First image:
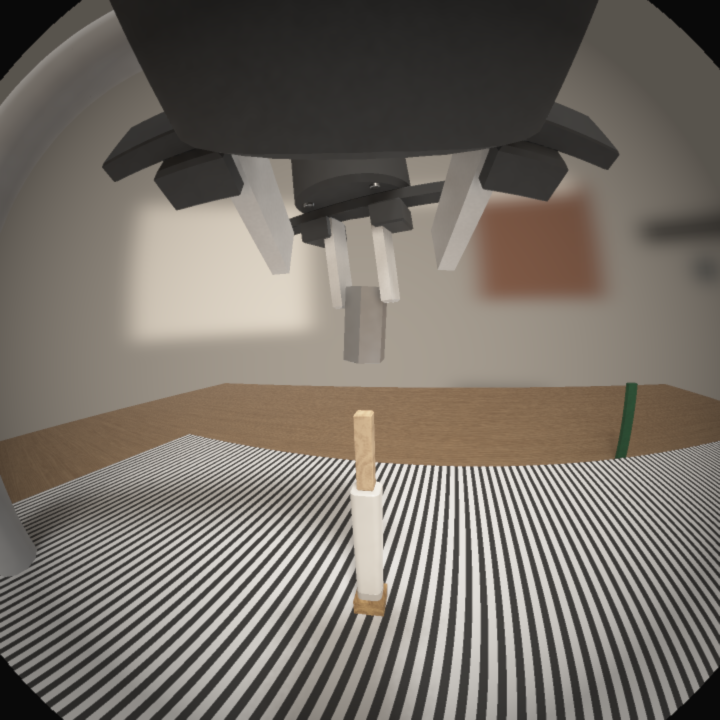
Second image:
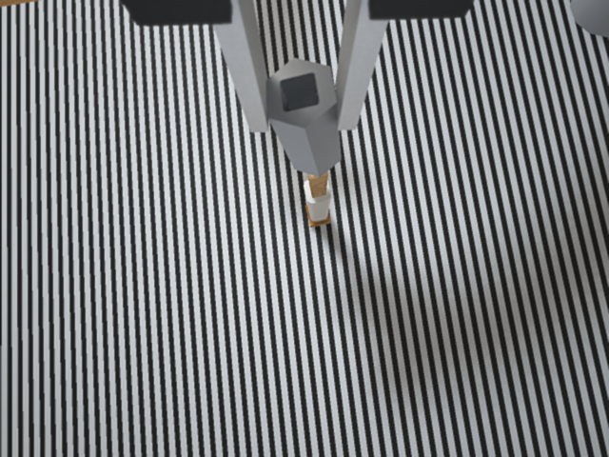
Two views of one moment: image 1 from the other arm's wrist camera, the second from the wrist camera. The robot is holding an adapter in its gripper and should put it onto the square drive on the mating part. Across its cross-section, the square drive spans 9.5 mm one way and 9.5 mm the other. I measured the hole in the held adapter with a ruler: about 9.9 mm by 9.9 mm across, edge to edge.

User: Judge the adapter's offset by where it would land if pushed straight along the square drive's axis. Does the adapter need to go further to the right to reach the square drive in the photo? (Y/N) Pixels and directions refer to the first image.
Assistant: N
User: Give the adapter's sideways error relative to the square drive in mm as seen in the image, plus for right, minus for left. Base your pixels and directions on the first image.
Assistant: +1 mm
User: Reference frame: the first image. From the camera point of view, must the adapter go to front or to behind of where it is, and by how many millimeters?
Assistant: To front, 2 mm
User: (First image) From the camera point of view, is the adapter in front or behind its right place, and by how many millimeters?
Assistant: Behind, 2 mm
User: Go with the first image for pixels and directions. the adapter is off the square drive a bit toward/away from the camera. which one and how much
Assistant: away, 2 mm
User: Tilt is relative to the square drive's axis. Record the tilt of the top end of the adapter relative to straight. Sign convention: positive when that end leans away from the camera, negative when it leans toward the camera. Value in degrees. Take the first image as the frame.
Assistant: -6.0°
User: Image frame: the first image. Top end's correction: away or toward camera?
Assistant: away
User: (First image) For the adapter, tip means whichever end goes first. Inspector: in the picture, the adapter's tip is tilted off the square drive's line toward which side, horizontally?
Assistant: Left
